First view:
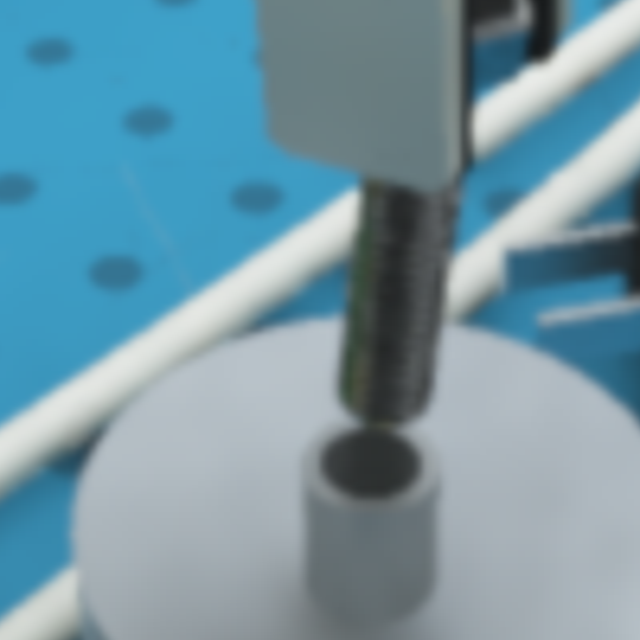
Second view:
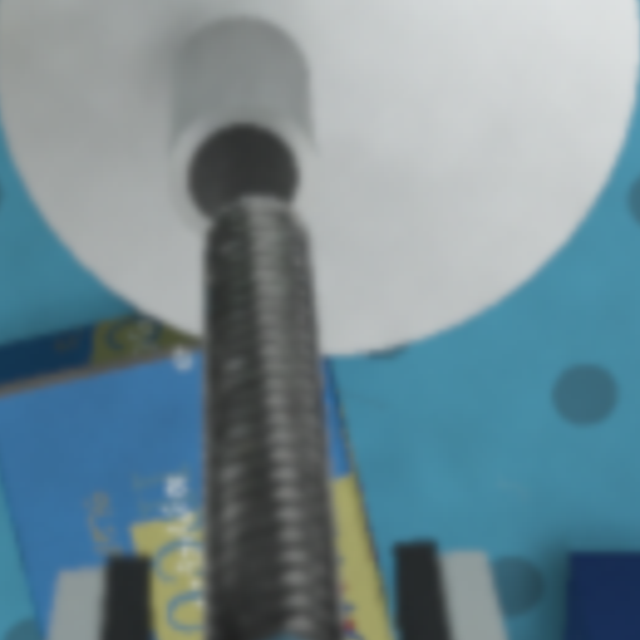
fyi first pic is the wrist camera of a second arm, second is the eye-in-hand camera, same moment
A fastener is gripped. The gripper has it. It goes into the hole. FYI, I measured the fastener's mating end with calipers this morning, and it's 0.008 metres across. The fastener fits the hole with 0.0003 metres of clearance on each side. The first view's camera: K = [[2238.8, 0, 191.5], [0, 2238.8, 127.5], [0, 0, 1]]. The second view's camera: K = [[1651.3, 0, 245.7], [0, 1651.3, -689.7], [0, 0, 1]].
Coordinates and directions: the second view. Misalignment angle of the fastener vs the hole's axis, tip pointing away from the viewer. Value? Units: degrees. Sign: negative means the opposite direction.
-5.4

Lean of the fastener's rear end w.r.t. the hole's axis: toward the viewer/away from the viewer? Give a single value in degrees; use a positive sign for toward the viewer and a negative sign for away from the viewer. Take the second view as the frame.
-5.4

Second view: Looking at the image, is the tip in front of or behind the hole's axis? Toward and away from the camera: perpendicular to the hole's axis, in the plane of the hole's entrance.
behind
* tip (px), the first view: [382, 397]
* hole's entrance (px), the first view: [371, 462]
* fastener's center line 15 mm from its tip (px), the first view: [401, 258]
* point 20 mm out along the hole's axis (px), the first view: [372, 276]
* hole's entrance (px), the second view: [243, 177]
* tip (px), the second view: [256, 243]
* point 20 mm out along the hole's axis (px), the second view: [247, 367]
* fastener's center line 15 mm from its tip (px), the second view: [264, 418]
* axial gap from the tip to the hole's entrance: 7 mm
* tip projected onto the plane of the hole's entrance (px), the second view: [254, 184]
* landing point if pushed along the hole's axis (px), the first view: [382, 458]
